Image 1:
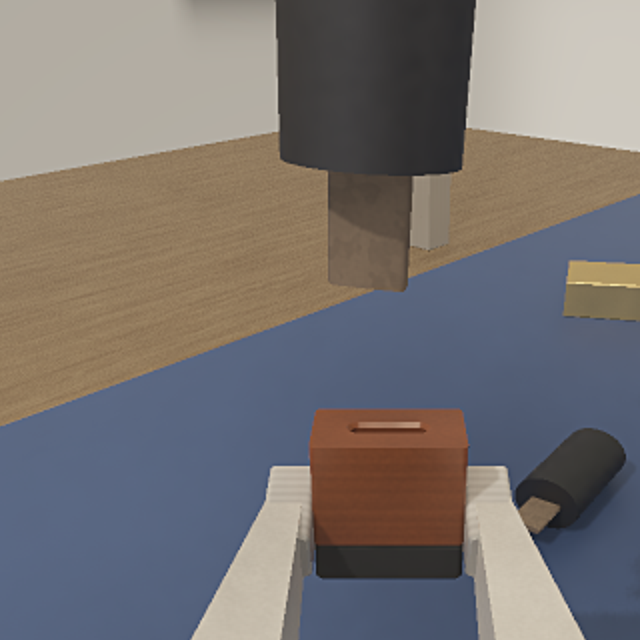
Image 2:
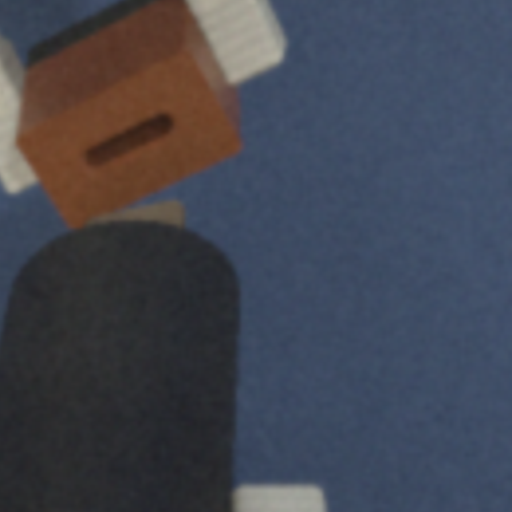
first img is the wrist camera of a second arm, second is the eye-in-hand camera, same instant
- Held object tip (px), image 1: (367, 286)
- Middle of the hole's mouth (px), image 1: (388, 427)
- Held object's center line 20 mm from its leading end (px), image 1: (371, 126)
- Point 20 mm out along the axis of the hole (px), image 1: (388, 298)
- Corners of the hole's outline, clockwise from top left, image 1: (351, 423), (425, 423), (426, 431), (351, 431)
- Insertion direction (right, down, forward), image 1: [0.00, 0.86, 0.50]
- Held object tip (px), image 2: (134, 216)
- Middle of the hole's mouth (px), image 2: (127, 144)
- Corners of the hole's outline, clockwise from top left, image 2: (79, 156), (165, 113), (176, 132), (90, 173)
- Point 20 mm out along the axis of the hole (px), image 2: (123, 235)
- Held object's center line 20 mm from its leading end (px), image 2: (119, 326)
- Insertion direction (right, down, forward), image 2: [0.05, -0.68, 0.73]
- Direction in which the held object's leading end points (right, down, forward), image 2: [0.10, -0.69, 0.72]
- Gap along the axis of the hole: 22 mm
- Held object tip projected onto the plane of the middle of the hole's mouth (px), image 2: (138, 114)
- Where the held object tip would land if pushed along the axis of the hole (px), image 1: (369, 435)
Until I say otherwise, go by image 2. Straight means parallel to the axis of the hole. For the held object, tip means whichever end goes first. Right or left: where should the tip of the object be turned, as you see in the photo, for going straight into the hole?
left
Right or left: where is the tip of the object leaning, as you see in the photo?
right
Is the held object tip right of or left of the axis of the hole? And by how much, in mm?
1 mm right
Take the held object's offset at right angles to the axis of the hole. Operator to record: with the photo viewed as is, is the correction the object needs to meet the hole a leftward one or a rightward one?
Leftward
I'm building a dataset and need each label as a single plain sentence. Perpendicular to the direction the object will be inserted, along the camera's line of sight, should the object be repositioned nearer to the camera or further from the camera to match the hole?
It should be repositioned further from the camera.
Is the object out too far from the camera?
No
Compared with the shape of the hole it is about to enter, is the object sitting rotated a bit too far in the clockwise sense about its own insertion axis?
Yes
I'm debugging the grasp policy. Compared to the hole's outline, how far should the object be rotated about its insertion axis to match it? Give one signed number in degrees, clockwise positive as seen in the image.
-13°
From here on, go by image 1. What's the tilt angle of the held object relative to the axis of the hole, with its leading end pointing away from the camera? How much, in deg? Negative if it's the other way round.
1
